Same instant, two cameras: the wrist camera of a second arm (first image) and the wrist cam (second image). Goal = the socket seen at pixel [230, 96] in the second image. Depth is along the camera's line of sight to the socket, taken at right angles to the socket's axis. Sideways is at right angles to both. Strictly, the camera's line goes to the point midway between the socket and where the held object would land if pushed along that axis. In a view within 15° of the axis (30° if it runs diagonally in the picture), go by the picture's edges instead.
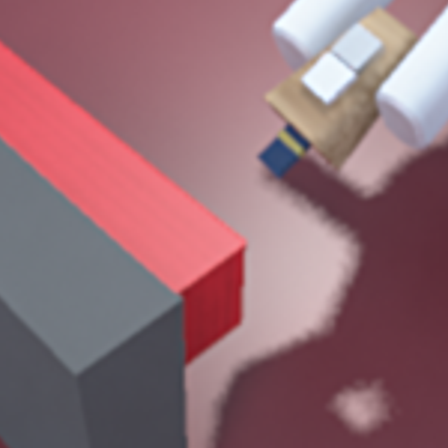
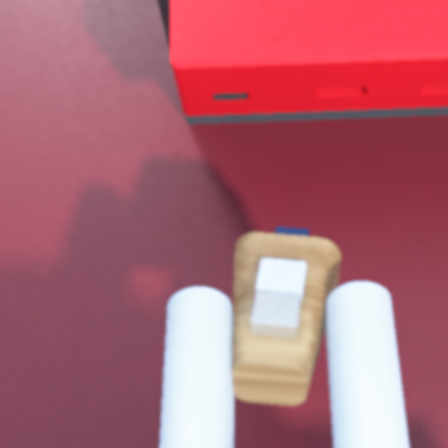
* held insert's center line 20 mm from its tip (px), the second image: (278, 322)
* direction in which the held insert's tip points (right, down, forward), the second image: [0.12, -0.71, 0.69]
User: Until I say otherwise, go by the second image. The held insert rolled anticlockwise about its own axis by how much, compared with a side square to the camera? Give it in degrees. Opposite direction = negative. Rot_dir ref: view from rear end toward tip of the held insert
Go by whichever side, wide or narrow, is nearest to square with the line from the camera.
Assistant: +5
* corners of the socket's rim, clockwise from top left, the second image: (212, 93), (248, 92), (249, 99), (213, 100)
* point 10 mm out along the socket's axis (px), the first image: (255, 222)
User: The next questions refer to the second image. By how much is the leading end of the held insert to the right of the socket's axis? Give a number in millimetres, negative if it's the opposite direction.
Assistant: +9
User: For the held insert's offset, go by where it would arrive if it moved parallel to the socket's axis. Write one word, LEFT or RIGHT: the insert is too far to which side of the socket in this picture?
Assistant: RIGHT
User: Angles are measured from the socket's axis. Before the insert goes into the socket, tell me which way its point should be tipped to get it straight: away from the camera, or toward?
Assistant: Toward
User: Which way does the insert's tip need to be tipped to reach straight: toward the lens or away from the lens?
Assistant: Toward the lens, by 32°.
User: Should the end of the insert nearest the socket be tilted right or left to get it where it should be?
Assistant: left
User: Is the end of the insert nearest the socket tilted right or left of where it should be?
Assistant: right
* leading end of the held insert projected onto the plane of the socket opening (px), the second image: (287, 104)
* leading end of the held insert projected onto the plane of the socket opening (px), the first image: (166, 238)
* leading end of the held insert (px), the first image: (267, 168)
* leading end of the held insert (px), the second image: (292, 232)
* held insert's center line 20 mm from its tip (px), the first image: (352, 81)
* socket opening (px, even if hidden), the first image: (207, 257)
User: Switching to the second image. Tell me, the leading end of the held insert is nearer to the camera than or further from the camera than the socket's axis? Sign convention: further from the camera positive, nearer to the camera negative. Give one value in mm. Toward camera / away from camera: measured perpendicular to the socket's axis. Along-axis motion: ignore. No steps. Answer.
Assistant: +4
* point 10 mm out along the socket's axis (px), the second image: (232, 154)
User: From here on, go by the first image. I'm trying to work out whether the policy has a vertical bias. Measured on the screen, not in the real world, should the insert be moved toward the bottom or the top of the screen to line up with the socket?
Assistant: Bottom
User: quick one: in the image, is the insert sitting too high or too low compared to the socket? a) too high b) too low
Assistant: a
